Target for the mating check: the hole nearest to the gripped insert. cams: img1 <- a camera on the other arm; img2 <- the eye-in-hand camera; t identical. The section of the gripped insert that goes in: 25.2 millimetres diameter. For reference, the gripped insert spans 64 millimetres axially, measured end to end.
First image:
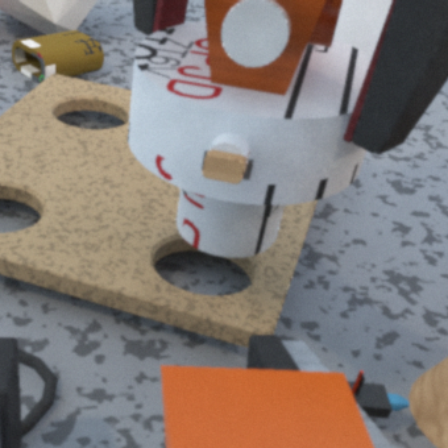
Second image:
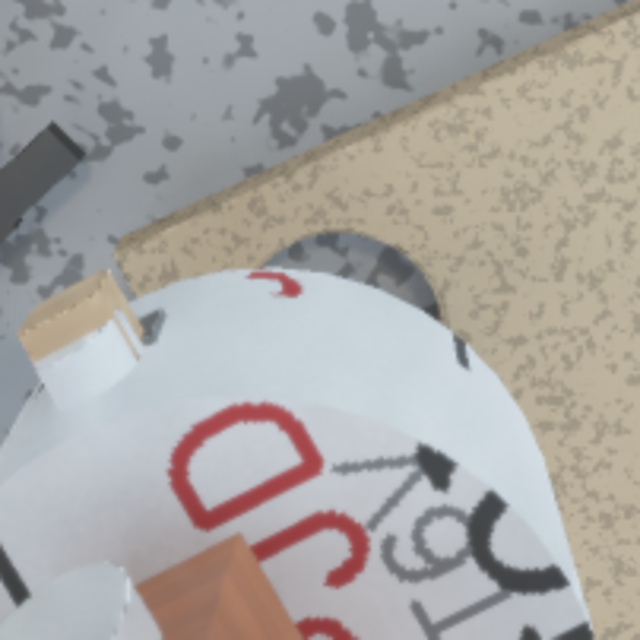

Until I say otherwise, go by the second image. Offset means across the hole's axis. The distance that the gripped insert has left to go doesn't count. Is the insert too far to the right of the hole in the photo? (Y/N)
N
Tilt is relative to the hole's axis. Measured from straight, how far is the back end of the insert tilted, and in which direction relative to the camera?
1.9°, toward the camera
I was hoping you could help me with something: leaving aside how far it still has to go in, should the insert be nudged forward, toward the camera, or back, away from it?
back
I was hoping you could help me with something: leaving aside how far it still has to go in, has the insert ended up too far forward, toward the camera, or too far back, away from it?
forward
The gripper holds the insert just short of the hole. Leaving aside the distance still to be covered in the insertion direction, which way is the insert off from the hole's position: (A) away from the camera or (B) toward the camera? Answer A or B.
B
